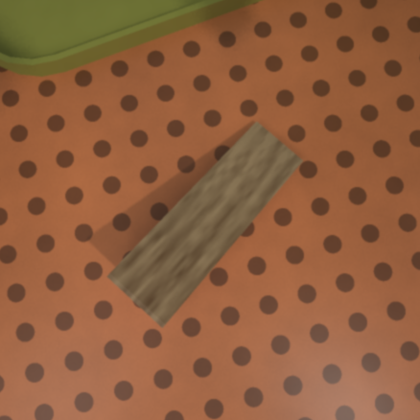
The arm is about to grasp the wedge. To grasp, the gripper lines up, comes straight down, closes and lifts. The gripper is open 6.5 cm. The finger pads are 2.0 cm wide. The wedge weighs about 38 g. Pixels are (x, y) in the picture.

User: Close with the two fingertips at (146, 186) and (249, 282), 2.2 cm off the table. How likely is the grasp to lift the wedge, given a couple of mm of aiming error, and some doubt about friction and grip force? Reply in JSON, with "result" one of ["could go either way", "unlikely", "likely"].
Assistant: {"result": "likely"}
